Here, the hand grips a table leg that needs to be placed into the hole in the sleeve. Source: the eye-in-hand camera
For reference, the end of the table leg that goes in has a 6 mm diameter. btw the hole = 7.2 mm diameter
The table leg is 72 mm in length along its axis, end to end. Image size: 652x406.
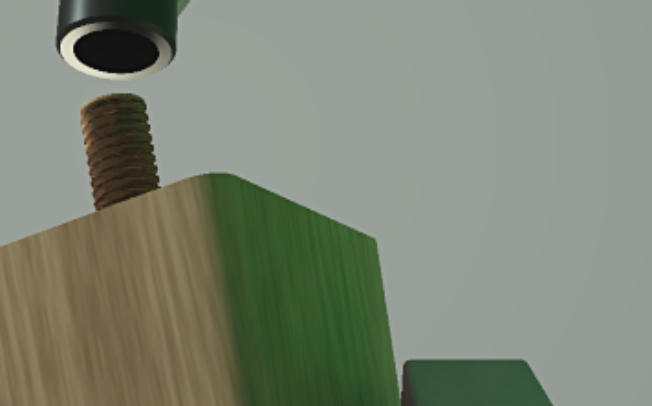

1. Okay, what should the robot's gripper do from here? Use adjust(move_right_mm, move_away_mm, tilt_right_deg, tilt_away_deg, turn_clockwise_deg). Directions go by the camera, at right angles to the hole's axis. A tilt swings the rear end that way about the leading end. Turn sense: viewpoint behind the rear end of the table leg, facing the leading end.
adjust(0.0, -4.8, -12, -3, 0)
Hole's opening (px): [116, 52]
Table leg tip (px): [112, 106]
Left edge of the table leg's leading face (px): [79, 110]
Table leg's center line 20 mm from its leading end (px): [150, 332]
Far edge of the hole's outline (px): [114, 73]
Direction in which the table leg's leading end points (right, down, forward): [-0.18, -0.92, 0.36]
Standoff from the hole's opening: 2.7 mm
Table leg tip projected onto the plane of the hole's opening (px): [114, 80]
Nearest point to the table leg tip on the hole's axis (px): [114, 79]
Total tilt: 12°
